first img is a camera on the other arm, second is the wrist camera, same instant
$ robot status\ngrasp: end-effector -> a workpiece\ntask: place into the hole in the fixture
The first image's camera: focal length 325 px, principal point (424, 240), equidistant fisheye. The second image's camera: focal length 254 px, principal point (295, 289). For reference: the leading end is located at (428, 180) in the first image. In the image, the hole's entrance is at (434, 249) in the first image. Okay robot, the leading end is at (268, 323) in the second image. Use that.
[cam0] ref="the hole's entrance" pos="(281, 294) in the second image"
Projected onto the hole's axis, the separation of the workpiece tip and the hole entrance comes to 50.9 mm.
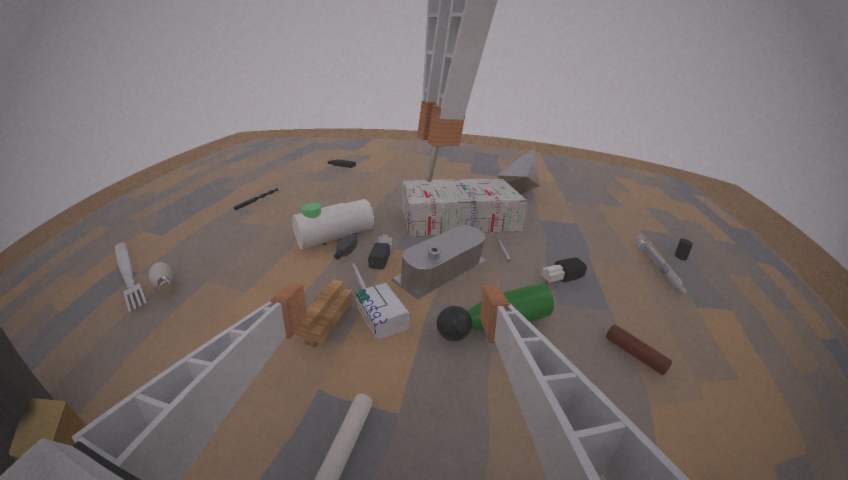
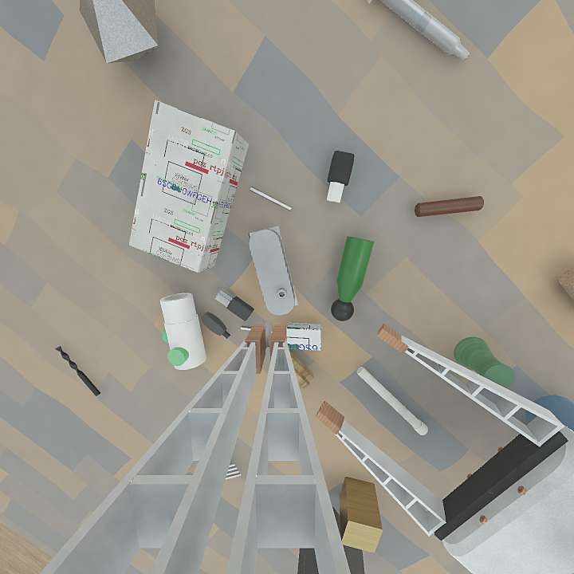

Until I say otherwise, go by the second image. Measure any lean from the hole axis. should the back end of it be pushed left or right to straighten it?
left
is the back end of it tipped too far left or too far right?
right
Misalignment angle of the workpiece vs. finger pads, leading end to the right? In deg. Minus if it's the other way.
-6.3
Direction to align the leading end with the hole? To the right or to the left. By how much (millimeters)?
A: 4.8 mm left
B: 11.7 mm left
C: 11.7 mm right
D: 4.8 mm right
D
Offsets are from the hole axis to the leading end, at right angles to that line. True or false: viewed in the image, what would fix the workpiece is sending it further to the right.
True
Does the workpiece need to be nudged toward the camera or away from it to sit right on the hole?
Toward it
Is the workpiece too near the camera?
No
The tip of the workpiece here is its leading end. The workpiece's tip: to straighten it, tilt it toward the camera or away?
Toward, by 2.6°.
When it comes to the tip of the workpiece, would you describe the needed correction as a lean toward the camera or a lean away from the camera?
Toward
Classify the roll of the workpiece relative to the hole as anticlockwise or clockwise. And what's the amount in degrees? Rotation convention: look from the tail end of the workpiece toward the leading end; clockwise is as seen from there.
Hard to tell from this view: somewhere between 34.0 degrees clockwise and 15.0 degrees anticlockwise. I'd look again from closer, or from another side.
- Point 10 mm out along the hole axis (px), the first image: (436, 238)
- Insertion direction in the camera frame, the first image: [-0.11, 0.82, 0.56]
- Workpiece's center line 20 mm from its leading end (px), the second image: (268, 334)
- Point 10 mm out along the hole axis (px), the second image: (281, 297)
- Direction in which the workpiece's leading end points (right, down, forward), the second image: [-0.11, -0.20, 0.97]
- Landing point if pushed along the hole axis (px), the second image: (274, 303)
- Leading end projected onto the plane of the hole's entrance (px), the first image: (419, 246)
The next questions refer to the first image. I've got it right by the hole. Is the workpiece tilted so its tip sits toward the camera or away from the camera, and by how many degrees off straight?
Tip away from the camera, 4.2°
